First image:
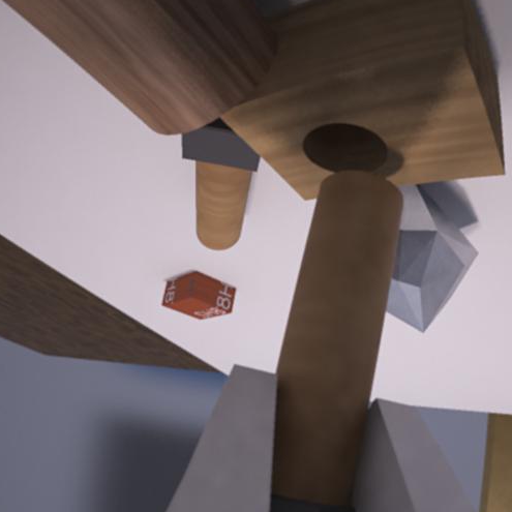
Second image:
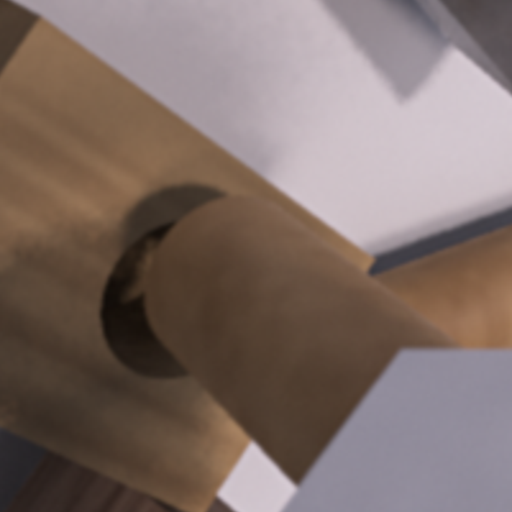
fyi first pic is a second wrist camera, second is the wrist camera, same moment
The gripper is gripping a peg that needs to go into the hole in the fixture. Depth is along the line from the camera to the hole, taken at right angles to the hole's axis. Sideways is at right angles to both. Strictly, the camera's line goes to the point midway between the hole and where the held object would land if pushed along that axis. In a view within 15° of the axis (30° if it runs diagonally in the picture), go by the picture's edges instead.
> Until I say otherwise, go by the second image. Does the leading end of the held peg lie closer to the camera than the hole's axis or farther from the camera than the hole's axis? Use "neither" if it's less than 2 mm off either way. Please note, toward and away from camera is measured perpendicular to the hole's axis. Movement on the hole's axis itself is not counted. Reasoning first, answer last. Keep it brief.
The second image: leading end at (222, 275), hole at (179, 301)
The first image: leading end at (362, 192), hole at (345, 150)
Let g be the gap along the axis, d the offset away from the second image's camera, and s the offset downward in the second image
s ≈ -4.5 mm
In the second image it looks 1.4 mm out along the axis: 0.53 g + 0.85 d + 0.03 s = 1.4
In the first image it looks 7.8 mm out along the axis: 0.79 g + 0.24 d - 0.56 s = 7.8
Solving: g = 7.6 mm, d = -2.9 mm
So: closer
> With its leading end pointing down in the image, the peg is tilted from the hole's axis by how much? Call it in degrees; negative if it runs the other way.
-2
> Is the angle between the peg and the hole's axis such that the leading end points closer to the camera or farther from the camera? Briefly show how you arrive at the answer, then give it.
If it were straight, the peg would be seen about 33° from end-on
It's seen about 36° from end-on
Its back end leans 36 - 33 = 3° farther from the camera, so its leading end points closer to the camera
So: closer
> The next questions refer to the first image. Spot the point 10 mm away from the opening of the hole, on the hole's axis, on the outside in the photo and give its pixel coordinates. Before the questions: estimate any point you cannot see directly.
(339, 192)
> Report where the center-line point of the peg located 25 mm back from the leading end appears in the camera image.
(338, 311)
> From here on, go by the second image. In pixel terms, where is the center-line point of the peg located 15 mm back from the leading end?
(301, 348)
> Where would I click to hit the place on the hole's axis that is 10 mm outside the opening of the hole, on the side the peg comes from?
(222, 340)
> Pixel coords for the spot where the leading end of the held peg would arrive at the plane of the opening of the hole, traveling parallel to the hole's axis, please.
(190, 249)
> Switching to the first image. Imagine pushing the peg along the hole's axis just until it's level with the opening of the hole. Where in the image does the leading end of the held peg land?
(365, 162)
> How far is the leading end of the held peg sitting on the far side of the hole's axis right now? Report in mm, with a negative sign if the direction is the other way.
3.1
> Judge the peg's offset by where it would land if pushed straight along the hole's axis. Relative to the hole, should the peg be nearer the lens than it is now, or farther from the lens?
Nearer
